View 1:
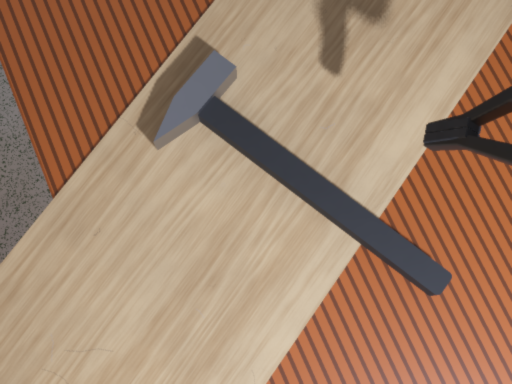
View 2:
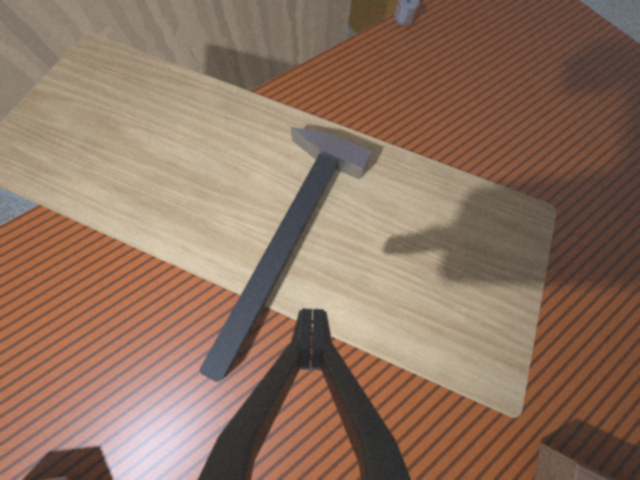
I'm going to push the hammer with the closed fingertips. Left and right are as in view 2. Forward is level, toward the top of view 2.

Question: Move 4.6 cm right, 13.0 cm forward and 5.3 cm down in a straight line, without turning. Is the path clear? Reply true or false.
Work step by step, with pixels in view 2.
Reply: Path of the gripper's tip: (312, 317) to (364, 165)
Height above the table: 8.5 cm to 3.2 cm
Nothing is in the way.
Answer: true
